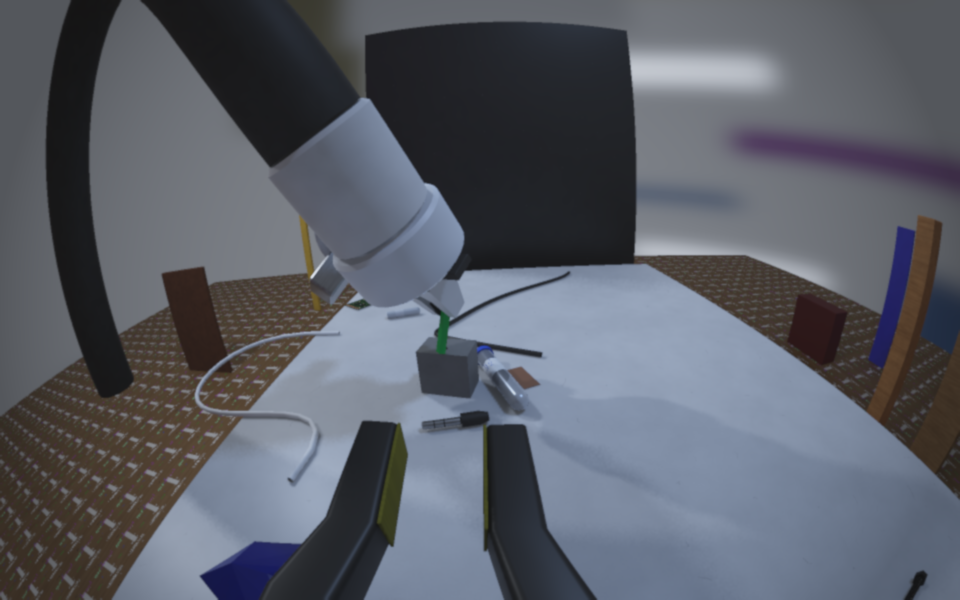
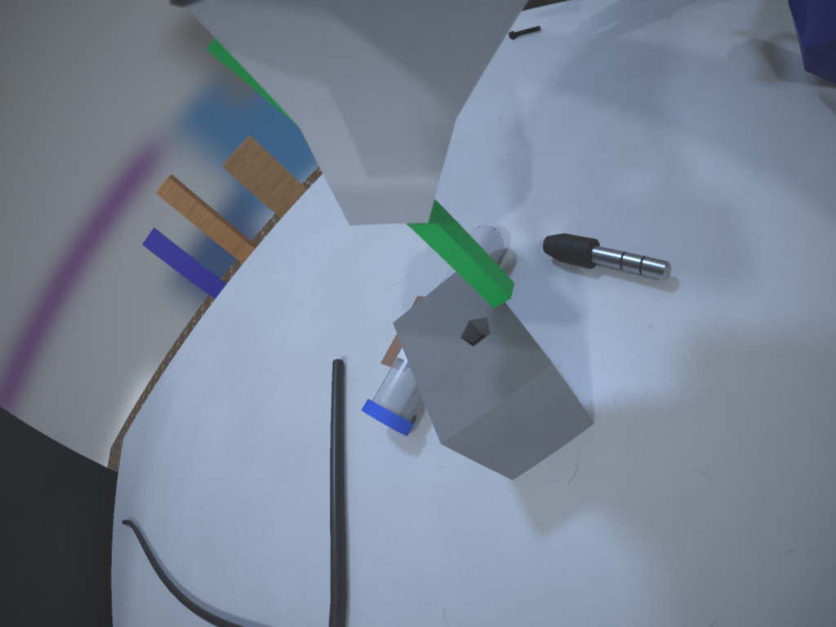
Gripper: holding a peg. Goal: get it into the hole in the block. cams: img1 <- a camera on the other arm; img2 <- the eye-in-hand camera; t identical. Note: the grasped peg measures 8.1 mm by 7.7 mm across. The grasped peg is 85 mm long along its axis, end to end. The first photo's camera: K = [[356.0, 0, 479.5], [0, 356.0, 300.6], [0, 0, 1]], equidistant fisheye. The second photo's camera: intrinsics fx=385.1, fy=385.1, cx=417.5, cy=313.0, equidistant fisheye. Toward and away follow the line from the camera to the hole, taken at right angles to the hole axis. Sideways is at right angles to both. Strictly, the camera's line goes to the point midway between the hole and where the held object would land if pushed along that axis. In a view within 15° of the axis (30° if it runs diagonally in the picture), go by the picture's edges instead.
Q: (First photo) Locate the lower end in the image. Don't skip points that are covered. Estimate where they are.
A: (441, 351)

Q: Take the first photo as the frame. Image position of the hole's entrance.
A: (443, 348)

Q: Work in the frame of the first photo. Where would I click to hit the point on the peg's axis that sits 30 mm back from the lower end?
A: (445, 317)

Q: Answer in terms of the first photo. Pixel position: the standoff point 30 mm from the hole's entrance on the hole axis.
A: (439, 315)

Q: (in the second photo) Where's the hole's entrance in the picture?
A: (475, 331)

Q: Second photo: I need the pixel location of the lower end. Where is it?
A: (501, 294)

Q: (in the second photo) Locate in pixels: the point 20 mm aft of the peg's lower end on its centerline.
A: (448, 240)

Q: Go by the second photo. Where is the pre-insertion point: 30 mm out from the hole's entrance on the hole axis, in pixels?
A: (402, 255)

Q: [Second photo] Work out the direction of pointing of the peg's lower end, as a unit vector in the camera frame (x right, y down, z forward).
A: [0.69, 0.57, 0.45]

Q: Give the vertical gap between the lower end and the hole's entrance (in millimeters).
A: 2.3 mm

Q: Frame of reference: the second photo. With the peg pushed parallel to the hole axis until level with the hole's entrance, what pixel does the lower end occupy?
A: (505, 299)

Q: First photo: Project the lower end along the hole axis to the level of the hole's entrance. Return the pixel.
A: (441, 354)

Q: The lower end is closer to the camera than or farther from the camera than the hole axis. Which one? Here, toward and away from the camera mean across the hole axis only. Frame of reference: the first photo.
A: Closer

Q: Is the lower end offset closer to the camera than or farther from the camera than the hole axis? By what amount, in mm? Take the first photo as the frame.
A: Closer, 10.6 mm

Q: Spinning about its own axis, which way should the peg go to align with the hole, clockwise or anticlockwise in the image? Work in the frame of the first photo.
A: It should go anticlockwise.

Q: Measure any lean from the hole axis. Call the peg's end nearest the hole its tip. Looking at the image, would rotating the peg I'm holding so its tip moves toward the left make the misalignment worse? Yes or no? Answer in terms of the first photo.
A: Yes

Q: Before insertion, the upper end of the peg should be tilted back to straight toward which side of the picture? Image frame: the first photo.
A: Left

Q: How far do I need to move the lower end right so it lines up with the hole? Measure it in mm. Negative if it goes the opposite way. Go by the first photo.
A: 1.9

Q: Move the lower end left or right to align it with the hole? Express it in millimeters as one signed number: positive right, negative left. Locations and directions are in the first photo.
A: 1.9

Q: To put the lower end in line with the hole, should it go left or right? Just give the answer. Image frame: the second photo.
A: Left
